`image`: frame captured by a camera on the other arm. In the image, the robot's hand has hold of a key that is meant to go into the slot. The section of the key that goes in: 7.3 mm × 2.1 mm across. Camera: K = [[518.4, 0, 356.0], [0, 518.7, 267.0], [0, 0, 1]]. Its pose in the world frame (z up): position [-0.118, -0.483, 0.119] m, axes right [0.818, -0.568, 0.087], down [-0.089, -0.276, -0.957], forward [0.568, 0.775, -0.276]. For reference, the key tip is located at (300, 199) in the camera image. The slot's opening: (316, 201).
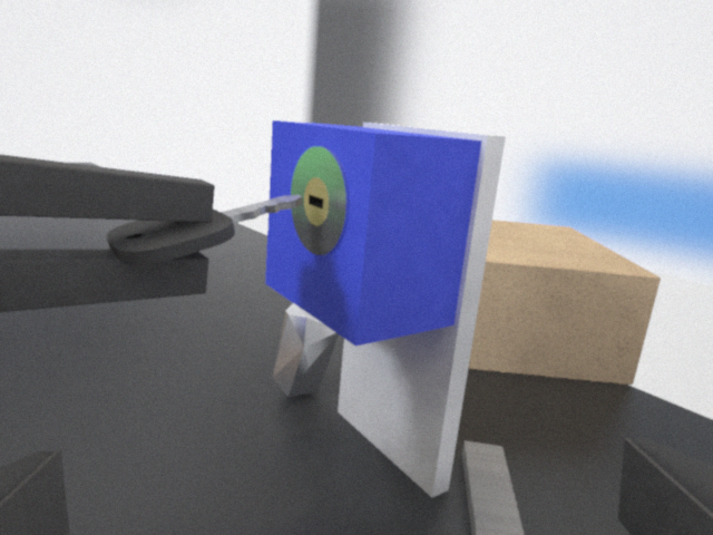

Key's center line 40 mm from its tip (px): (150, 238)
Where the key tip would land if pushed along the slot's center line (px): (316, 199)
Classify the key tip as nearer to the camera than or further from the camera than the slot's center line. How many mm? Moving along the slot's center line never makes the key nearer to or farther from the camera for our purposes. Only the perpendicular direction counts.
Nearer, 0.5 mm
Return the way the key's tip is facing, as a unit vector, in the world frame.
[0.98, -0.01, 0.22]
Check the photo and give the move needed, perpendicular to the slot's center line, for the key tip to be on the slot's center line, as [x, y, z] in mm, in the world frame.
[0.0, 0.4, -0.8]
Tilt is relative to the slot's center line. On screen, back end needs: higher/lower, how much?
Higher, 12°
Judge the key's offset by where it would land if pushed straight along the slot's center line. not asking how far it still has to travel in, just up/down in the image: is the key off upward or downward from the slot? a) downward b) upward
b
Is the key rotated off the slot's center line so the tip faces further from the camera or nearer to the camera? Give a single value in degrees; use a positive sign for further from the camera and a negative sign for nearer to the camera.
-3
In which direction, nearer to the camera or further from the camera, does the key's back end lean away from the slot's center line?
Further
